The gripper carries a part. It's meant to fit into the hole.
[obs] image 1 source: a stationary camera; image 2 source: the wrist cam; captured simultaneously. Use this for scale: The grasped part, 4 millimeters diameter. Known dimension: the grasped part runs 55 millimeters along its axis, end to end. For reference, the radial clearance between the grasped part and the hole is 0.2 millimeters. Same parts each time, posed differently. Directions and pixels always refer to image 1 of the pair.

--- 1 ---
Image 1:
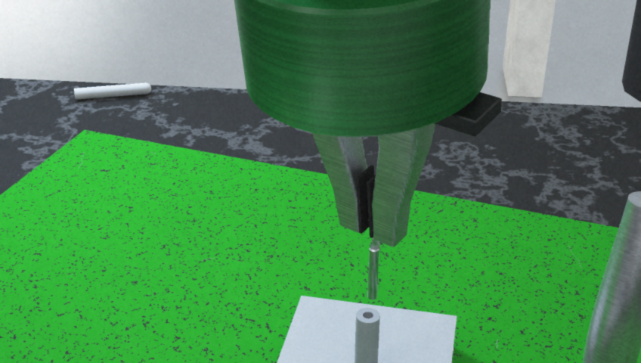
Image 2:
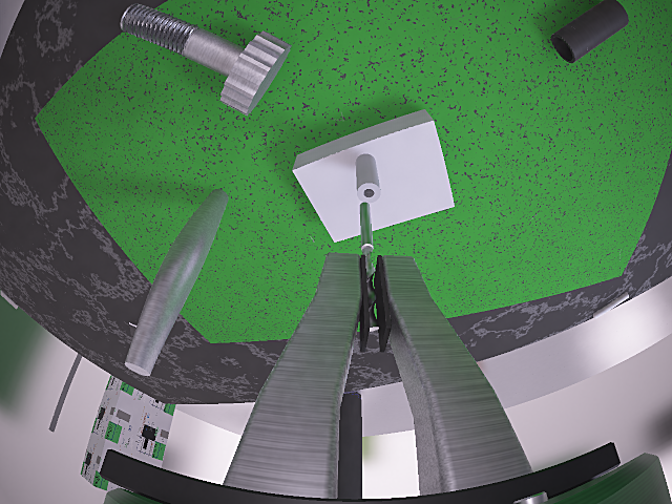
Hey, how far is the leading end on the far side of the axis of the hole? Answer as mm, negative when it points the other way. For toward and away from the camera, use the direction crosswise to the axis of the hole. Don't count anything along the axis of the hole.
-2.2
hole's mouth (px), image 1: (368, 315)

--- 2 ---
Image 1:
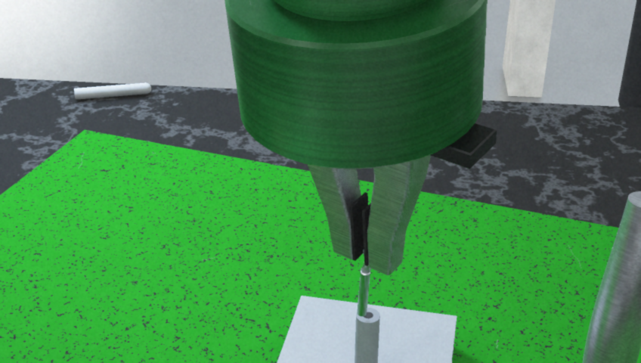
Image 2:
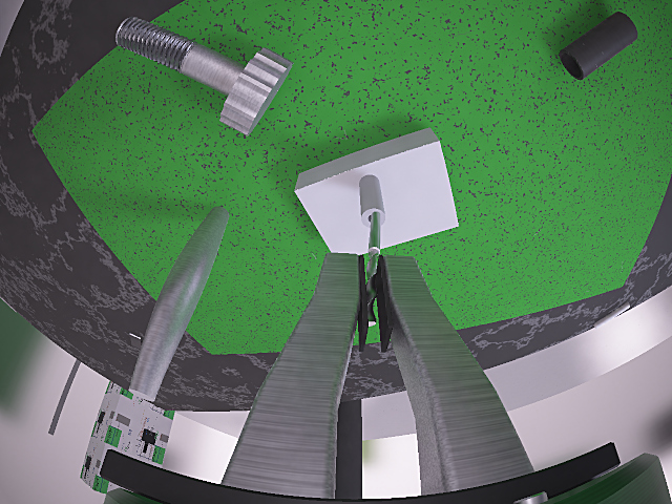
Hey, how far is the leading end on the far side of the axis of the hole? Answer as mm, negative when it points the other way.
-3.1
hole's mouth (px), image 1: (368, 315)
